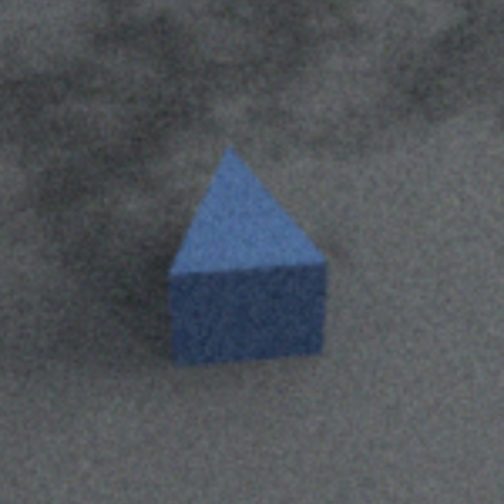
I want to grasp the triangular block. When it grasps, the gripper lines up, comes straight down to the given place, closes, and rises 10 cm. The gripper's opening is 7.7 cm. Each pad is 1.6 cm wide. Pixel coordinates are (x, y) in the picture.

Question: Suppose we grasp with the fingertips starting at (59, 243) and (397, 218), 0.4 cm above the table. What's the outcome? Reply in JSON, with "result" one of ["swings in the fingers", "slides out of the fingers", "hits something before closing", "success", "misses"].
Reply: {"result": "success"}
